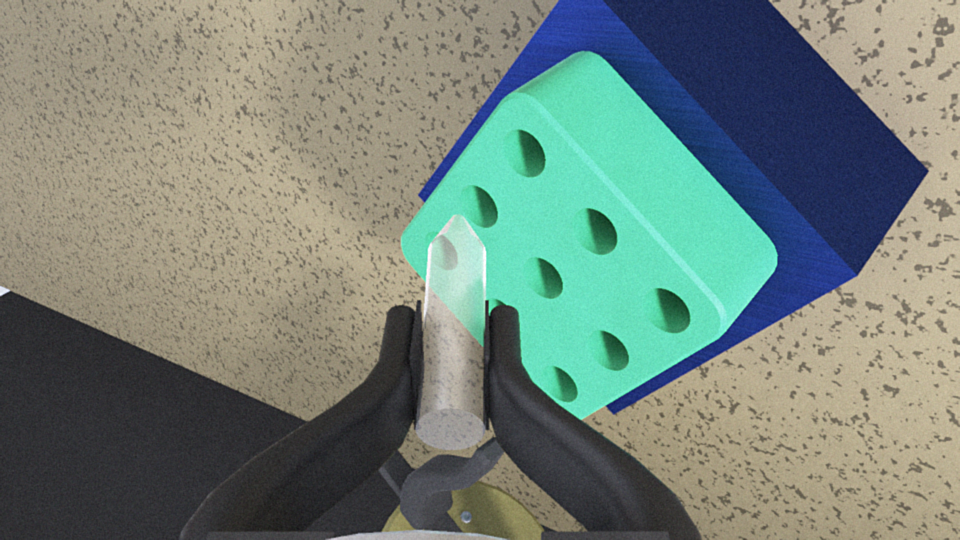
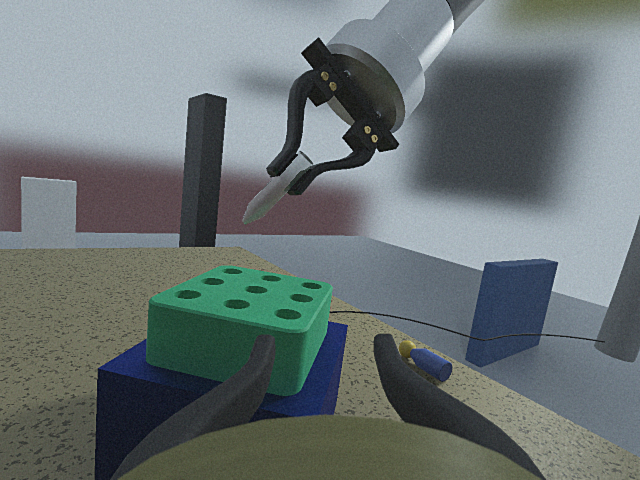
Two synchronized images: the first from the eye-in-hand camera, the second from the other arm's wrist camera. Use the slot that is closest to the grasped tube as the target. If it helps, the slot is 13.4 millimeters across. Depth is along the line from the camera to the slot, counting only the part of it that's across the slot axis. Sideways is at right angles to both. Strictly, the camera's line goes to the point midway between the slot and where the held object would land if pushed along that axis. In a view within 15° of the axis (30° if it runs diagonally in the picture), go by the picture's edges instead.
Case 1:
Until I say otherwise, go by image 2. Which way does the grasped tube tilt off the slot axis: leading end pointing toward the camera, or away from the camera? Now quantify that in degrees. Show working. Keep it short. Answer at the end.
If it were straight, the grasped tube would be seen about 82° from end-on
It's seen about 85° from end-on
Its back end leans 85 - 82 = 3° away from the camera, so its leading end points toward the camera
=> toward, 3°
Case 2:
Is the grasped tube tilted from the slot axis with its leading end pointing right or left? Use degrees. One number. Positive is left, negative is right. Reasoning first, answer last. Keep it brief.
Leading end at (243, 222)
50 mm back along its center line: (297, 166)
If it were straight, that would be at (251, 143)
The difference has a component of 48.6 px right
At about 1.59 px/mm, that's 48.6 / 1.59 = 30.6 mm
Its back end leans asin(30.6 / 50) = 38° that way, so its leading end points left
=> 38
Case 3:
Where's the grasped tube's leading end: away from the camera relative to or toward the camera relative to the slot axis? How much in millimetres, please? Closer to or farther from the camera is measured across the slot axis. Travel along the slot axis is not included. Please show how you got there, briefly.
Image 2: leading end at (243, 222), slot at (232, 271)
Image 1: leading end at (458, 219), slot at (523, 153)
Let g be the gap along the axis, d the offset away from image 2's camera, and s the offset to the right in image 2
s ≈ 4.6 mm
In image 2 it looks 31.4 mm out along the axis: 0.96 g + 0.27 d = 31.4
In image 1 it looks 20.8 mm out along the axis: 0.71 g - 0.59 d - 0.38 s = 20.8
Solving: g = 32.5 mm, d = 0.9 mm
=> away, 0.9 mm
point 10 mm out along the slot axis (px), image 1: (500, 170)
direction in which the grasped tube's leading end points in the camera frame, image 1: [0.01, -0.69, 0.73]
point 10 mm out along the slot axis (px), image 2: (233, 256)
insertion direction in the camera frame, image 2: [-0.13, 0.98, 0.16]
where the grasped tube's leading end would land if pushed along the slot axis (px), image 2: (239, 271)
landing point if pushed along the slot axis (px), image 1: (538, 160)
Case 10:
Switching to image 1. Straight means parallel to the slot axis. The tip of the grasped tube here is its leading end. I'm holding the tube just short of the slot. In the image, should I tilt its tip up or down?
Down
